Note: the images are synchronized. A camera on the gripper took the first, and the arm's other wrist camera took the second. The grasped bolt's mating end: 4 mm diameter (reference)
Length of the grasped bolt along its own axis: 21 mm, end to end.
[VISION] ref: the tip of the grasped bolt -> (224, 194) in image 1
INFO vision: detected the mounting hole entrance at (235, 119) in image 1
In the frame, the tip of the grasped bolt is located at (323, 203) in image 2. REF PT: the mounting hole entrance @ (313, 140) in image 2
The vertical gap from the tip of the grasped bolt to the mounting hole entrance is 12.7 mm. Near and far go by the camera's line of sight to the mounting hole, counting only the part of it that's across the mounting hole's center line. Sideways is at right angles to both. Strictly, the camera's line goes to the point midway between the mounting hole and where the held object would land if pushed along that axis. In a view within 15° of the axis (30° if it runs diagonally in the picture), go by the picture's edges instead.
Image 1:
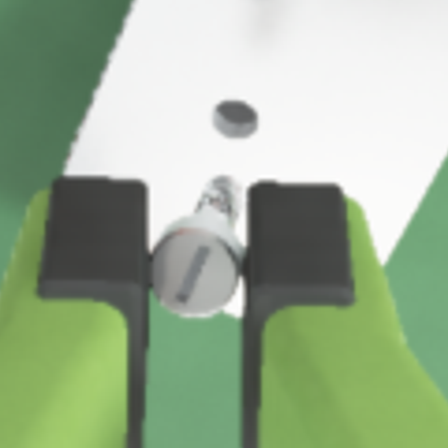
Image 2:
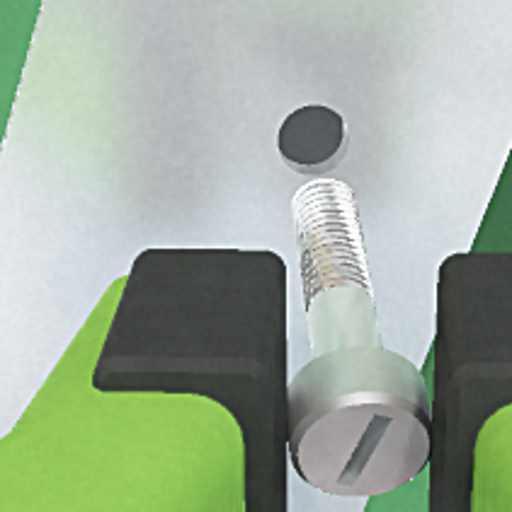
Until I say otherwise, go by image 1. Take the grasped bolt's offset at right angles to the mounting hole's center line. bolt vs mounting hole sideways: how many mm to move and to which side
0.7 mm, left

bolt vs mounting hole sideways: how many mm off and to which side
0.7 mm, right

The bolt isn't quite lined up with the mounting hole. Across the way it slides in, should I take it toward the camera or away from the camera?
away

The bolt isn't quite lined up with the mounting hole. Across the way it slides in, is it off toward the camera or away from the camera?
toward

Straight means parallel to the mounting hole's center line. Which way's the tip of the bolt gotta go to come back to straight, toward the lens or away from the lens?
Toward

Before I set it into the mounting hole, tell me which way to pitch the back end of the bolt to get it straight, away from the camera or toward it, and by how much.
Away from the camera by 19.4°
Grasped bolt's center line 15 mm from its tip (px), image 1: (203, 247)
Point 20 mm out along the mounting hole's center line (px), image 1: (202, 248)
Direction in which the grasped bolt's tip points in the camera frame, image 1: [0.14, -0.21, 0.97]
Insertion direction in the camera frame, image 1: [0.17, -0.52, 0.84]
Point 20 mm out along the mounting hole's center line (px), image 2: (353, 229)
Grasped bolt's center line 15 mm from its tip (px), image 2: (350, 367)
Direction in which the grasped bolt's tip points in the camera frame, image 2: [-0.07, -0.70, 0.71]
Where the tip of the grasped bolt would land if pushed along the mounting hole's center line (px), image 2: (301, 149)
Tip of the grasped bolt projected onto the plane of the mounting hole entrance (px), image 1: (243, 115)

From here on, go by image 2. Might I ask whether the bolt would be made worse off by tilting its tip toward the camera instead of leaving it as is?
Yes

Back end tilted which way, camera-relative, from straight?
Away from the camera.
